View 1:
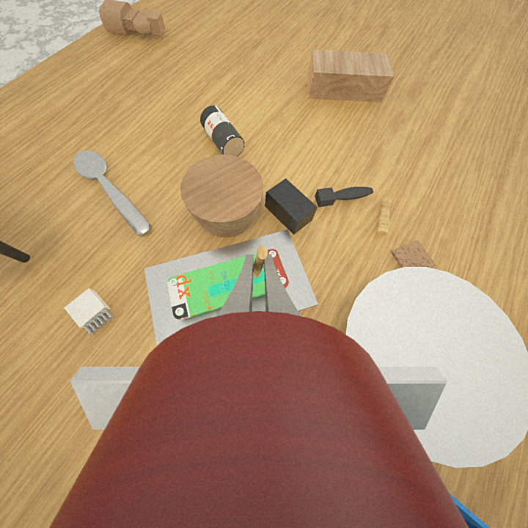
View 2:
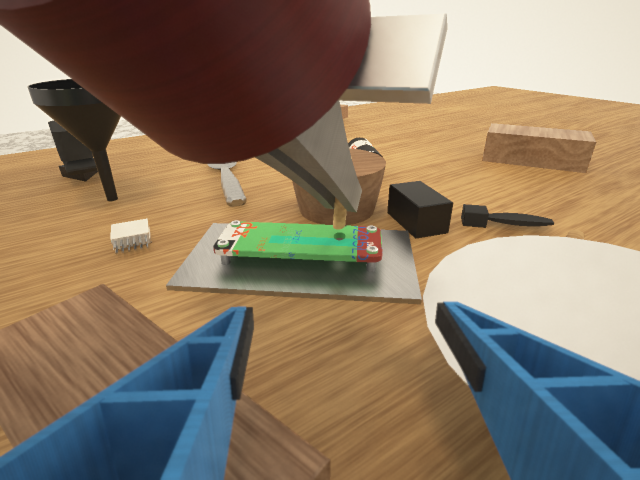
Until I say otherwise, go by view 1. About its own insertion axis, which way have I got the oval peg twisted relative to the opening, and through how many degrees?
Clockwise, through 18 degrees.
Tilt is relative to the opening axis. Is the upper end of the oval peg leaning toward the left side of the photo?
No
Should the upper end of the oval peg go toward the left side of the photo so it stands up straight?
Yes
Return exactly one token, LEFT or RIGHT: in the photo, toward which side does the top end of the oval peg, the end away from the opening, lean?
RIGHT
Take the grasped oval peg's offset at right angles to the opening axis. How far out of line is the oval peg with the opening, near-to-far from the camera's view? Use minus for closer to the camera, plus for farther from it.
-5 mm
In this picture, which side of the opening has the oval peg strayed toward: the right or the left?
It has strayed toward the right.
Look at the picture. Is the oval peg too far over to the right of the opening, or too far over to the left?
right
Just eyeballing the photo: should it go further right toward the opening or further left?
It should go further left.
